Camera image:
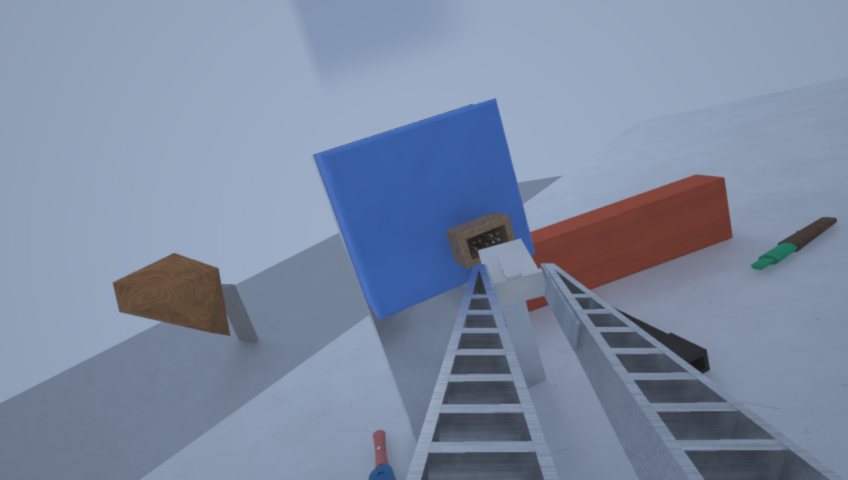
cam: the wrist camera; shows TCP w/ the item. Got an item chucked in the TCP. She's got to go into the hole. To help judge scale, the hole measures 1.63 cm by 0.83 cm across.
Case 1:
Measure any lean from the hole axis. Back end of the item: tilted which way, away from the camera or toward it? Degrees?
Toward the camera, 13°
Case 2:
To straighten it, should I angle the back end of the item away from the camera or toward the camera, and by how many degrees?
Away from the camera, 13 degrees
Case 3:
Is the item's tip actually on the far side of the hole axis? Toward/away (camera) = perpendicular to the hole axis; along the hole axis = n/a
yes
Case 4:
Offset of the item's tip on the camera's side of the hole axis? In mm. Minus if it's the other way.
-2
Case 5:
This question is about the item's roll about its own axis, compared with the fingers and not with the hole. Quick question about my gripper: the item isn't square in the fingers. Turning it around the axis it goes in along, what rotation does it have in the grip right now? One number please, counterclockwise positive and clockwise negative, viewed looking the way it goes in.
16°
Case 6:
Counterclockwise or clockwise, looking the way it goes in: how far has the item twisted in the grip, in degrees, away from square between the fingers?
counterclockwise, 16 degrees
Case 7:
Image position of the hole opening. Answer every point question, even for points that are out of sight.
(488, 241)
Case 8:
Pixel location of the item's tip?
(501, 253)
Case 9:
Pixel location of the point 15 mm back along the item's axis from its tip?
(509, 271)
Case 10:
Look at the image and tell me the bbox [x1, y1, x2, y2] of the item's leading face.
[477, 238, 525, 268]
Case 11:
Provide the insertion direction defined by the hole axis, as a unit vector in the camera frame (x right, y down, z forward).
[-0.31, -0.15, 0.94]
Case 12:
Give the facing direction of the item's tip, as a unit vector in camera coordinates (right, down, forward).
[-0.01, -0.35, 0.94]
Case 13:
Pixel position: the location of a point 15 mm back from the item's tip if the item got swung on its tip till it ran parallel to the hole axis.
(523, 261)
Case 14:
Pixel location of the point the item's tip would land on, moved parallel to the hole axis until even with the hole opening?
(490, 249)
